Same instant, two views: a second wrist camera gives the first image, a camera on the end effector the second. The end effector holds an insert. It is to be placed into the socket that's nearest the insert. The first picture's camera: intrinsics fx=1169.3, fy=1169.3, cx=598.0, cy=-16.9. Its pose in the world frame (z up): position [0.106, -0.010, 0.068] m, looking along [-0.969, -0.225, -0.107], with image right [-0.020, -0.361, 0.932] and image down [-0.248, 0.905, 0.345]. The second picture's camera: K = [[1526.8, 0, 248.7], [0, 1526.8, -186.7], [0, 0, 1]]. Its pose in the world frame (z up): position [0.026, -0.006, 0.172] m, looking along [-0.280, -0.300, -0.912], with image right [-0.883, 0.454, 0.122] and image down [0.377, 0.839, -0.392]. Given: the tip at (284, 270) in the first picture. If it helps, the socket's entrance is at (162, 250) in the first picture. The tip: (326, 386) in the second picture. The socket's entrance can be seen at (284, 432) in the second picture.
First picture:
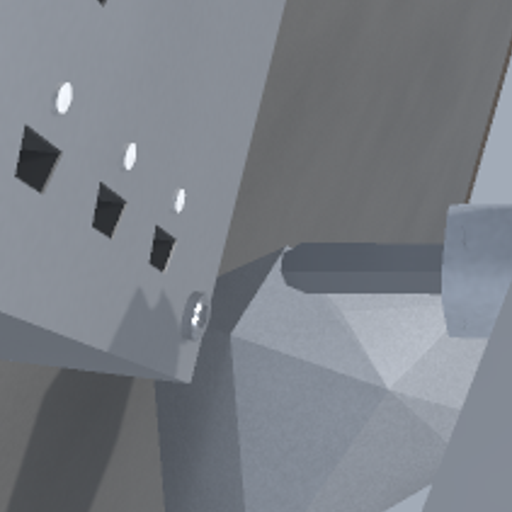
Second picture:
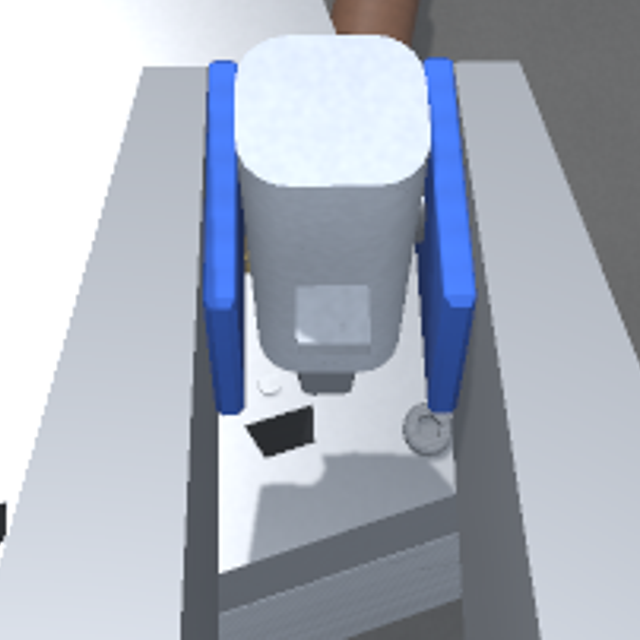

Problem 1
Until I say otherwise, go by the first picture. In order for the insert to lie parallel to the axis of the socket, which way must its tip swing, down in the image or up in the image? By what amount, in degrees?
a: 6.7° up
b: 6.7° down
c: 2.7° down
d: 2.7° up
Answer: a
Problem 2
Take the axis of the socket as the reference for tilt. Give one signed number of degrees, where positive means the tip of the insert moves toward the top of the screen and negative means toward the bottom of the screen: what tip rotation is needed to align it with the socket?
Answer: 6.7
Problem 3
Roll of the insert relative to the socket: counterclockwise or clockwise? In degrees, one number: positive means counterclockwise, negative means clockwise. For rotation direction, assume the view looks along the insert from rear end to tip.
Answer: -17.8
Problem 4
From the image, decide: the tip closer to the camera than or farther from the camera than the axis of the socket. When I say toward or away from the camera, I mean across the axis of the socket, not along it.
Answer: Farther
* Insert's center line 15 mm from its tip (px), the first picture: (458, 271)
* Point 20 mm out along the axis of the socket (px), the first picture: (398, 280)
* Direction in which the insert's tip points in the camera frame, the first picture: [-1.00, 0.00, 0.00]
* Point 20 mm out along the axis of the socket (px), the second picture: (301, 359)
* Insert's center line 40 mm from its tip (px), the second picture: (331, 132)
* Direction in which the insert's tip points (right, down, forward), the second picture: [0.03, 0.67, 0.74]
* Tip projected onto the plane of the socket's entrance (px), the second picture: (316, 420)
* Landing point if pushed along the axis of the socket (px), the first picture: (172, 256)
